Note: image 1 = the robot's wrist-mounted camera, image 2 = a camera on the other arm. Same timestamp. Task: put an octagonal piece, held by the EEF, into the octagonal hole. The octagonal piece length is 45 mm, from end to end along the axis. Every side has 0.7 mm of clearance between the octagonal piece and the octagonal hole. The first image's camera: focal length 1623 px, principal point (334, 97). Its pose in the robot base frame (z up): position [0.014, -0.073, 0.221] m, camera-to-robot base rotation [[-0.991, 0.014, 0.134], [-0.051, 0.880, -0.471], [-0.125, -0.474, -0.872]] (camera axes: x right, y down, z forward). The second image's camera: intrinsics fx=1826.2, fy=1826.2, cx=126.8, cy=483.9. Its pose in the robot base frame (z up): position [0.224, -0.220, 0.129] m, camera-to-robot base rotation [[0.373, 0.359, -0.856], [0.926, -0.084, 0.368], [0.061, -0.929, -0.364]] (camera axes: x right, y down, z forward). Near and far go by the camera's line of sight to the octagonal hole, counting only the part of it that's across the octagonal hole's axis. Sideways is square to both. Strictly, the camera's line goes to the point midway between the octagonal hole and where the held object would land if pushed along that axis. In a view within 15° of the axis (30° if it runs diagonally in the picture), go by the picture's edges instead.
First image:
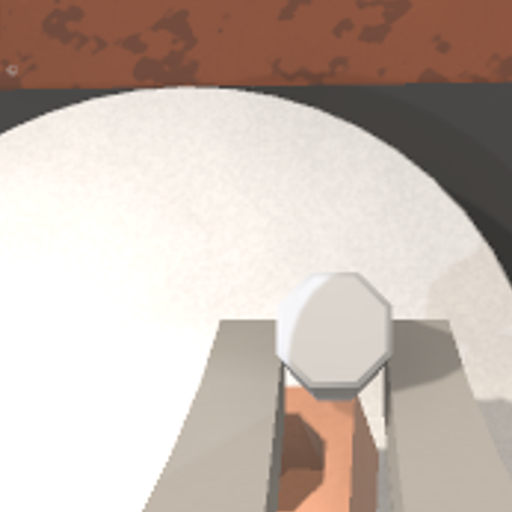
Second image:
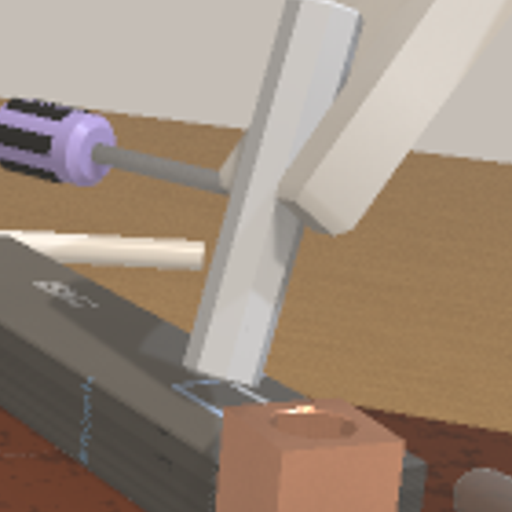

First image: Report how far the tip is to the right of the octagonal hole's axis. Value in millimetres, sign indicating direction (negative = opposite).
+10.0
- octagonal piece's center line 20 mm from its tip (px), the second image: (266, 216)
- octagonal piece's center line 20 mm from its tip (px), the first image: (334, 347)
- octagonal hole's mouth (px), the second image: (313, 423)
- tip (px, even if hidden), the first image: (334, 357)
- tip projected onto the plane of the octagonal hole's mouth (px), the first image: (339, 370)
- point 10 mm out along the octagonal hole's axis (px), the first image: (258, 432)

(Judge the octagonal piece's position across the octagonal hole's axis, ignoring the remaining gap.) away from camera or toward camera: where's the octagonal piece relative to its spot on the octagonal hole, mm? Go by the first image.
away from camera, 5.8 mm
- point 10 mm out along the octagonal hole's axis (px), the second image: (321, 343)
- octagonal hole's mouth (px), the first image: (274, 460)

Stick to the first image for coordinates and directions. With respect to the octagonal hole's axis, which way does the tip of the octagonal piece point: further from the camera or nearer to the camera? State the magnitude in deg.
18.2° further
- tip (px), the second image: (219, 378)
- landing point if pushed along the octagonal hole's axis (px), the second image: (217, 412)
